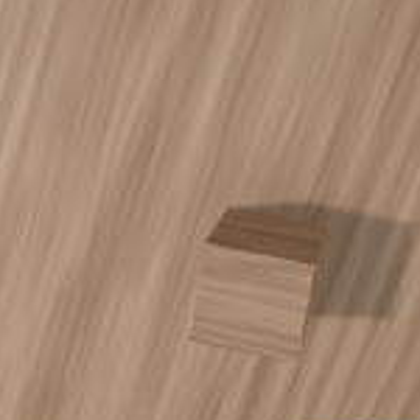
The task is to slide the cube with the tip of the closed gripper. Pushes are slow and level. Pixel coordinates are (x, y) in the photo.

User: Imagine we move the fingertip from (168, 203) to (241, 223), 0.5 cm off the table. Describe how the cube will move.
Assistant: It slides, and turns clockwise by about 35° (seen from above).
